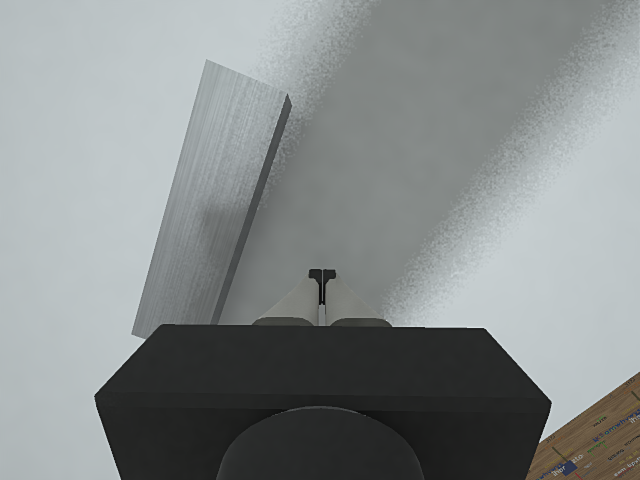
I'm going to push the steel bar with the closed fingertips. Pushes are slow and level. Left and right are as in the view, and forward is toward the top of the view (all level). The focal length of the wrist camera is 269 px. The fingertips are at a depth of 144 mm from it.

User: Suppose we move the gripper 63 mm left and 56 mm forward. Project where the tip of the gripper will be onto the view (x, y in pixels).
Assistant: [195, 171]

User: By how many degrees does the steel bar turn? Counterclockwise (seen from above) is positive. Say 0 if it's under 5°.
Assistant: 30

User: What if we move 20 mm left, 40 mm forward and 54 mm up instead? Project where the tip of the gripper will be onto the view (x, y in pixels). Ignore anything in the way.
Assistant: [256, 216]
